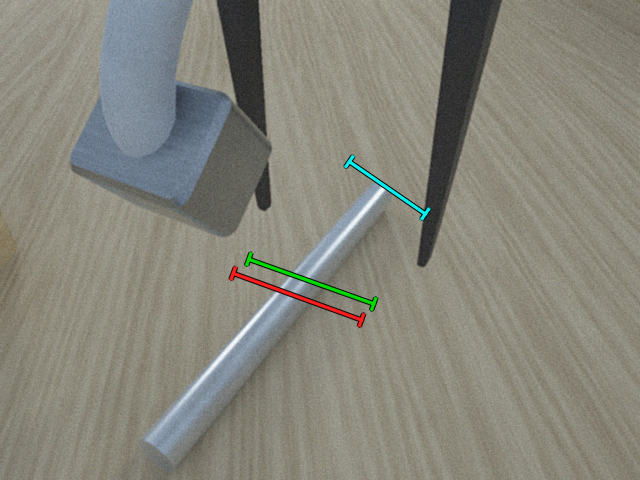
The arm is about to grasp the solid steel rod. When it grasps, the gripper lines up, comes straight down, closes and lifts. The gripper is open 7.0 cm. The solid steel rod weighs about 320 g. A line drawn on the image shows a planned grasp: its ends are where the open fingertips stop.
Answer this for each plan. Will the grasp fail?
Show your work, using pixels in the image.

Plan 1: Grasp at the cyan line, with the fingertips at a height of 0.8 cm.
Open fingertips: [349, 161] and [425, 213]
Way in: clear.
Between the pads: nothing. They close 0.3 cm to the side of it.
Answer: Yes
